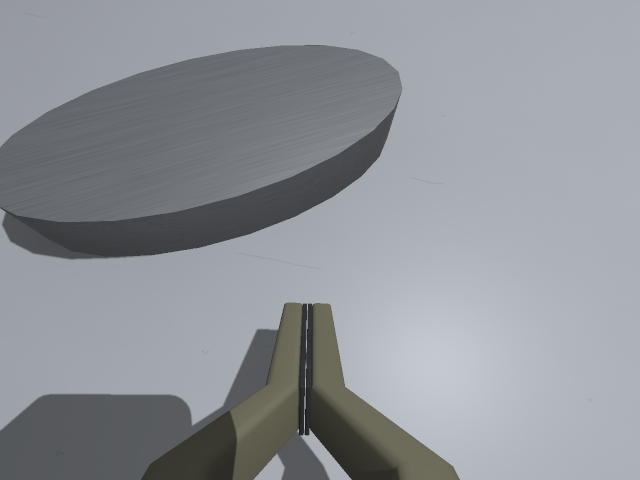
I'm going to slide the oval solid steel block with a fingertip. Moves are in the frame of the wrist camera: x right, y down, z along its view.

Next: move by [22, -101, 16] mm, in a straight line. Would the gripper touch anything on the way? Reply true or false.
false
